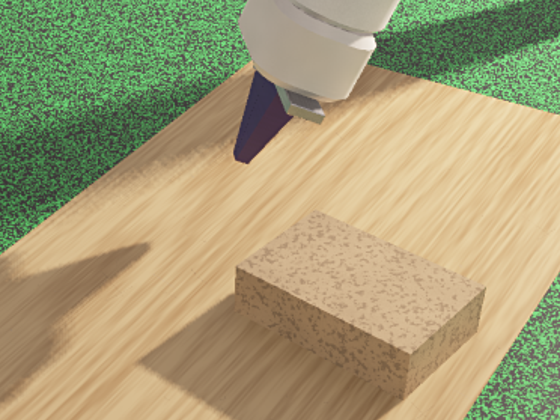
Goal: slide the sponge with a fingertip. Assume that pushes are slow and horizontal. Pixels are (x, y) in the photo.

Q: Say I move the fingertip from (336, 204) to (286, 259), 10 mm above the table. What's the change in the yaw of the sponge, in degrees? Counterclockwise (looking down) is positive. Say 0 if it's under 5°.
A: 20
